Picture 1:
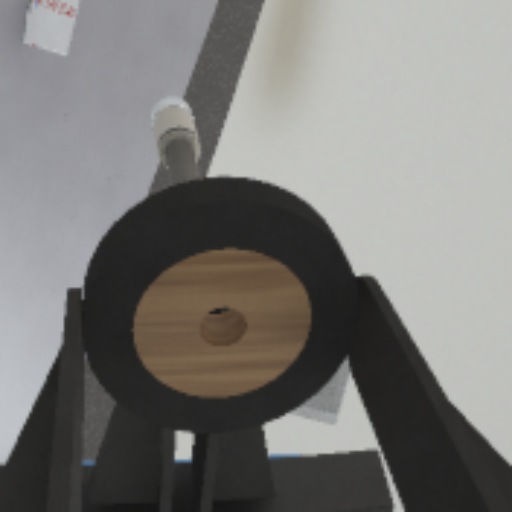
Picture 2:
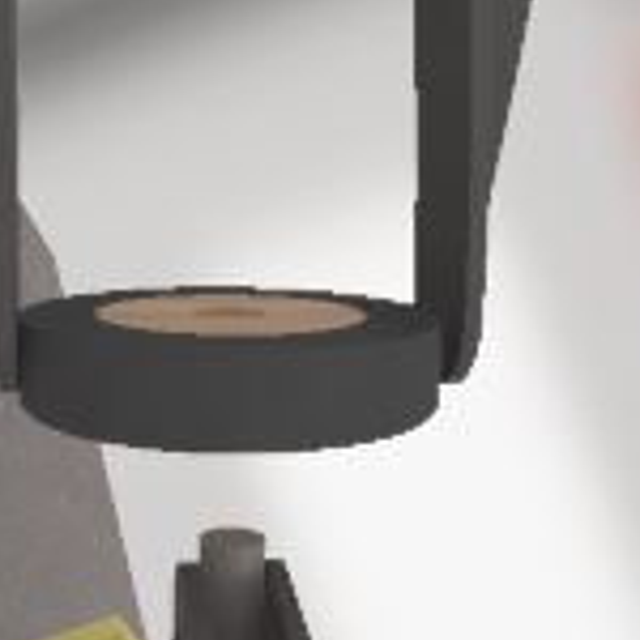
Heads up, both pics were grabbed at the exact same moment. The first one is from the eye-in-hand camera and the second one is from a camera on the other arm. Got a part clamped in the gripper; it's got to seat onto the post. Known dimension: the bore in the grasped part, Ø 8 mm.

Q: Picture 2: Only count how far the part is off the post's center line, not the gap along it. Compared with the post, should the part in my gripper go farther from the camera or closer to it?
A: It should go closer to the camera.
